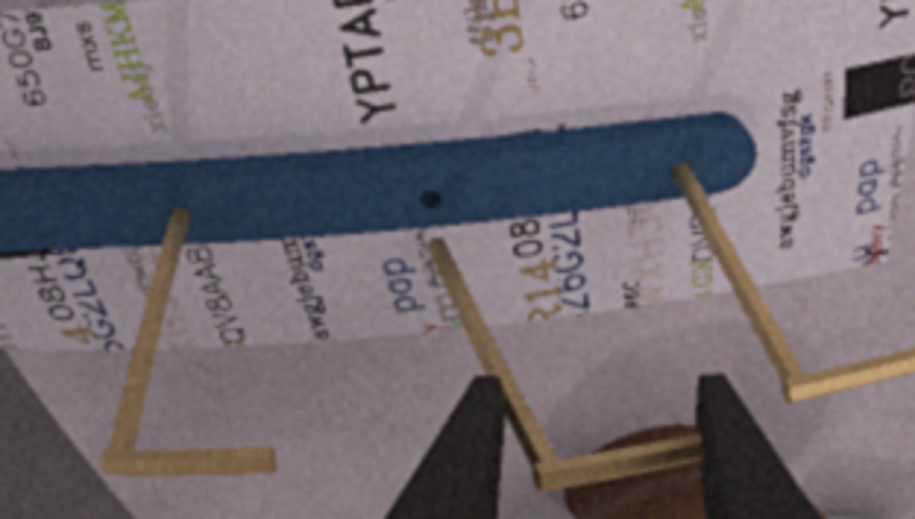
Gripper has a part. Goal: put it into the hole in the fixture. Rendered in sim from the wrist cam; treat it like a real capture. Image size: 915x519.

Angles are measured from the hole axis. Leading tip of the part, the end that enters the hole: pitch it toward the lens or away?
Toward the lens
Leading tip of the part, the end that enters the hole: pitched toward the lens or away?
Away
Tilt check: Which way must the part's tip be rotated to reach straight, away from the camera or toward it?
The tip must be rotated 6.7° toward the camera.
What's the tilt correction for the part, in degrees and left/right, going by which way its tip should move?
9.8° right
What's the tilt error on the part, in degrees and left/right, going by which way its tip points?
9.8° left
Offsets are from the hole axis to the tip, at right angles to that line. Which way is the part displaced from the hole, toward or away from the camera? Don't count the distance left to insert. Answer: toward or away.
away
